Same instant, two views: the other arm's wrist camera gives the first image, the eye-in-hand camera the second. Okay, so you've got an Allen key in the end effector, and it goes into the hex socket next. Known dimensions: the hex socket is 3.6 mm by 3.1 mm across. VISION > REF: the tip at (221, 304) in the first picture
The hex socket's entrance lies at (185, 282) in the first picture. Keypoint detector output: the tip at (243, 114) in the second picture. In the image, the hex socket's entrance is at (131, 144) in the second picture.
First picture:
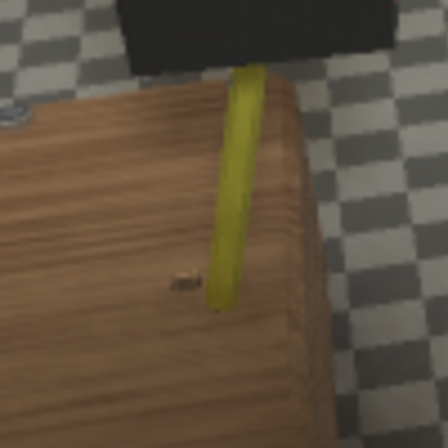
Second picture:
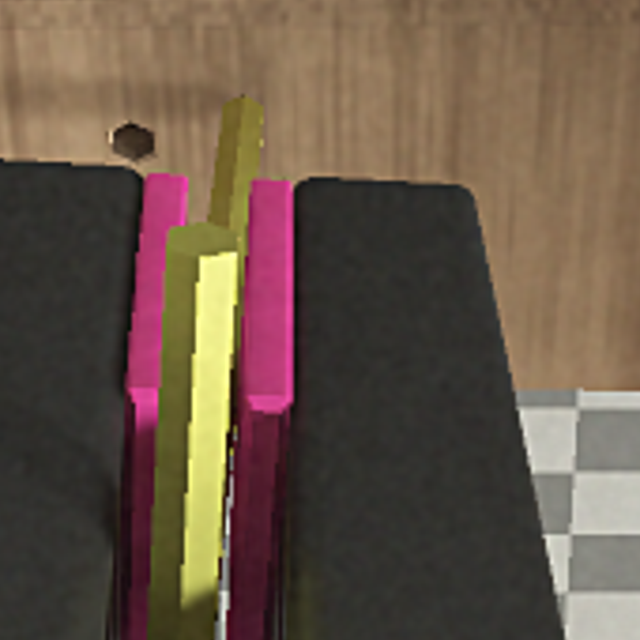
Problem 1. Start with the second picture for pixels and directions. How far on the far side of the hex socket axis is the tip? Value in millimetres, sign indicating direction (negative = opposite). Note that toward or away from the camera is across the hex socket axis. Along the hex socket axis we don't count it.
-5

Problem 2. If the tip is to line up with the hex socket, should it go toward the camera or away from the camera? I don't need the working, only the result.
Away

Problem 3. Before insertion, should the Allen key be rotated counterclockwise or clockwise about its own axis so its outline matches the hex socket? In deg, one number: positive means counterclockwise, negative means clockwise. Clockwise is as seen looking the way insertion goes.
4

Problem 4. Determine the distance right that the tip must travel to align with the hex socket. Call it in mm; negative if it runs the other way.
-8

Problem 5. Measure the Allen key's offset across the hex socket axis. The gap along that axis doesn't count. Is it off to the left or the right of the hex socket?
right

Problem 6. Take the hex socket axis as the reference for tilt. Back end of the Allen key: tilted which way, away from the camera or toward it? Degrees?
Toward the camera, 15°

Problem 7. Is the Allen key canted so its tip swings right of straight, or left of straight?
Right

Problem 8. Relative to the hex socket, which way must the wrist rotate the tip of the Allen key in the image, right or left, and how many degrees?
Left, 2 degrees
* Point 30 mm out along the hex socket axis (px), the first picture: (129, 18)
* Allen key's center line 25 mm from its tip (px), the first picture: (248, 78)
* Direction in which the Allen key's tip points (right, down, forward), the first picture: [-0.18, 0.88, 0.43]
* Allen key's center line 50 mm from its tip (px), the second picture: (193, 547)
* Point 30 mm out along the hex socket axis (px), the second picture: (97, 471)
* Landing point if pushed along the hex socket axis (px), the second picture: (243, 99)
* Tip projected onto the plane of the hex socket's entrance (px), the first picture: (224, 318)

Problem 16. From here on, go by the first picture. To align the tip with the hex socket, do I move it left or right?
Left

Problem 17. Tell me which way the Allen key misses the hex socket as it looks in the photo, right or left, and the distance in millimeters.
Right, 3 millimeters
